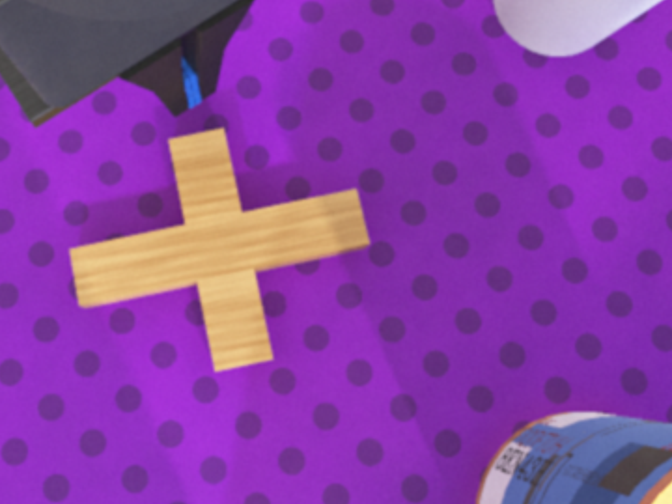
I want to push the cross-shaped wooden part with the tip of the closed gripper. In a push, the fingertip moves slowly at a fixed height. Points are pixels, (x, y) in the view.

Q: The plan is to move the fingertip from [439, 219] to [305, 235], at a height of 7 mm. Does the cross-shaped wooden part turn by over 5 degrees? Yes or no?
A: No
